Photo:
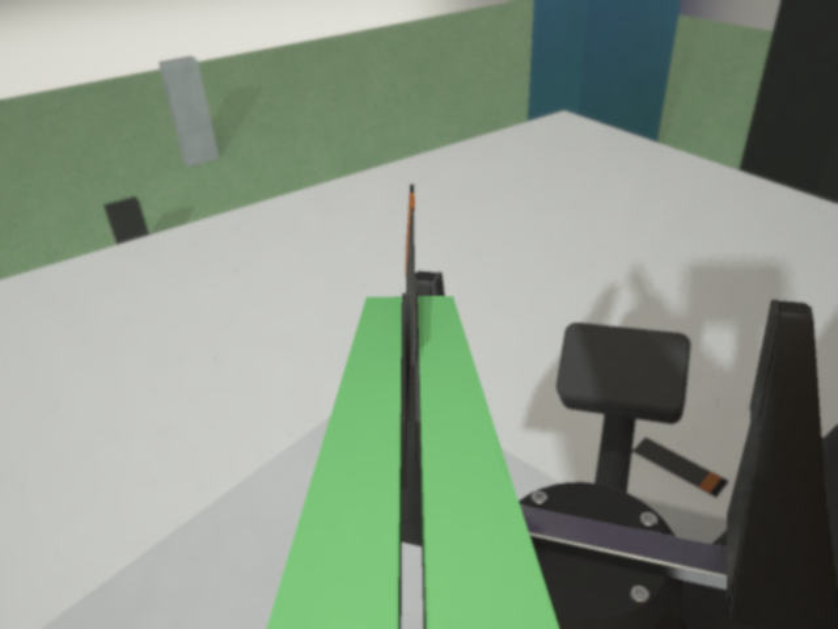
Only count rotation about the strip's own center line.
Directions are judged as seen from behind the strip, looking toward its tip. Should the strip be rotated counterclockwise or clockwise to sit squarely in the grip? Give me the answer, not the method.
Counterclockwise
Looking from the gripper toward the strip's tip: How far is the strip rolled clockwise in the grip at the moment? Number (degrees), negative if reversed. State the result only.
4
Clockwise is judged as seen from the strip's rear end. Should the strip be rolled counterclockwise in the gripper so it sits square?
Yes
